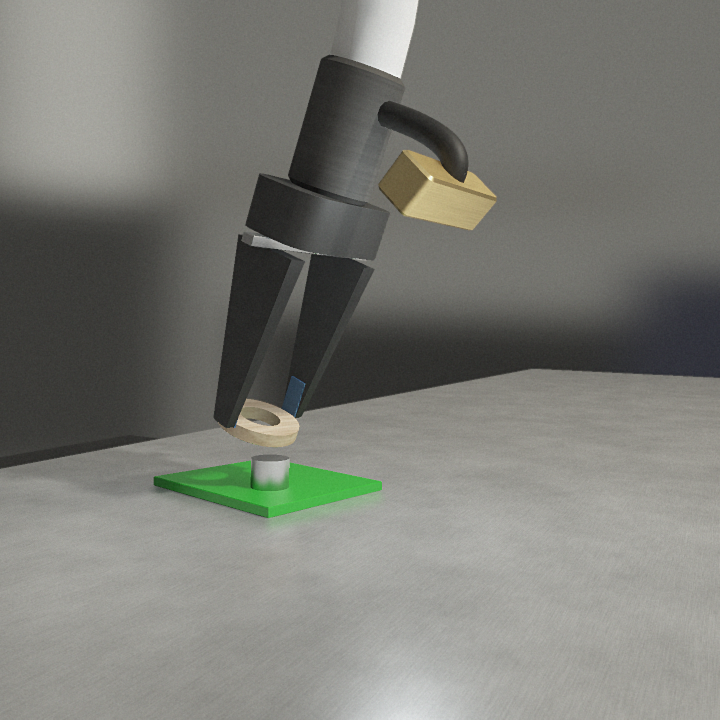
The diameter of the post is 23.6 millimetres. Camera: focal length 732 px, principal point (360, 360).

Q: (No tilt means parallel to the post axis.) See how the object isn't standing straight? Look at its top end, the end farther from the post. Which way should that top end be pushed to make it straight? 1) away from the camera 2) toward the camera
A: 1
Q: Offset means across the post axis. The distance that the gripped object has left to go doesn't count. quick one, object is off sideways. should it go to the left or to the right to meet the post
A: to the right
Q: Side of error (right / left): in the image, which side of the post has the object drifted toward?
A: Left
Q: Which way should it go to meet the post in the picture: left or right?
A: Right
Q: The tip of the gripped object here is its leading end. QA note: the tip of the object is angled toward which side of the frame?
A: Left
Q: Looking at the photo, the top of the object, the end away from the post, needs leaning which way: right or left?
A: left
